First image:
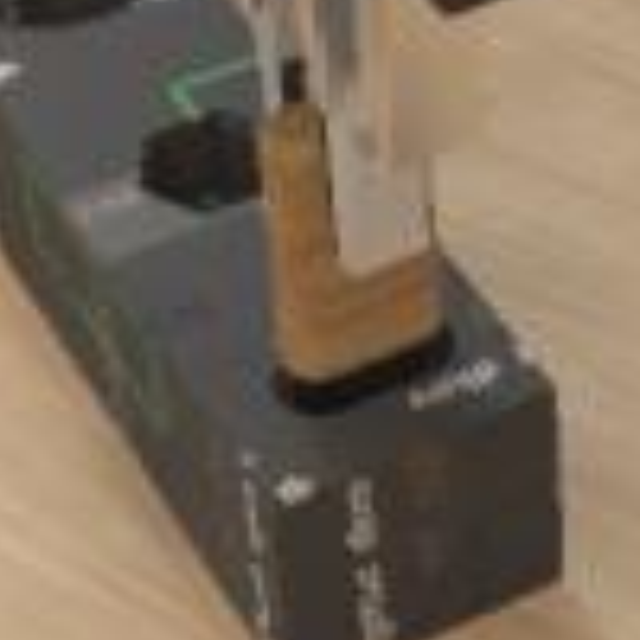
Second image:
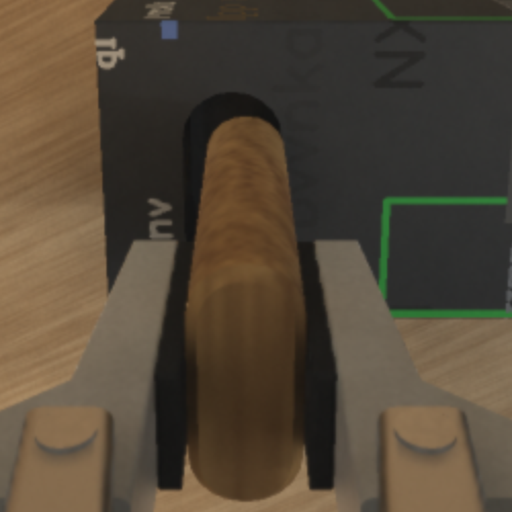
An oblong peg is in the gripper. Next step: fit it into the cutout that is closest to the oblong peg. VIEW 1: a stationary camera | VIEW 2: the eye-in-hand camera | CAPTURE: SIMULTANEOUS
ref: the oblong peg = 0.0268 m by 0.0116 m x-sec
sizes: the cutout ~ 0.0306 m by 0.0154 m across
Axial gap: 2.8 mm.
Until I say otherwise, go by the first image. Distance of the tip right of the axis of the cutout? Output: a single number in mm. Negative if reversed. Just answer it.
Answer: -0.1
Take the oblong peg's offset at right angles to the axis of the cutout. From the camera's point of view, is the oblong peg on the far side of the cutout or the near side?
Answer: The far side
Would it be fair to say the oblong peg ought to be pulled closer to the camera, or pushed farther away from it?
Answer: pulled
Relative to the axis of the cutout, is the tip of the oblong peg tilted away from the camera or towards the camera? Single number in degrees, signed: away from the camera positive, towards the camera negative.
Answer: 0.0
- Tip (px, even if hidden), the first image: (362, 341)
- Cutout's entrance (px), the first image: (365, 363)
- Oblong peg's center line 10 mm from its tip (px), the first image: (358, 294)
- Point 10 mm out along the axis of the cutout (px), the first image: (360, 317)
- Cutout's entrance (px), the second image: (232, 186)
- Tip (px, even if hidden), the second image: (245, 197)
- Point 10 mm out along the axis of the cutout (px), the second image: (231, 212)
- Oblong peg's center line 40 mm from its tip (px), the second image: (245, 347)
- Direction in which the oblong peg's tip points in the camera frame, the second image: [0.00, -0.26, 0.97]
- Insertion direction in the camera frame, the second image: [0.00, -0.26, 0.97]
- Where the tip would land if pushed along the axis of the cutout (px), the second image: (245, 190)
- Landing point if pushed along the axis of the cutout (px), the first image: (363, 353)
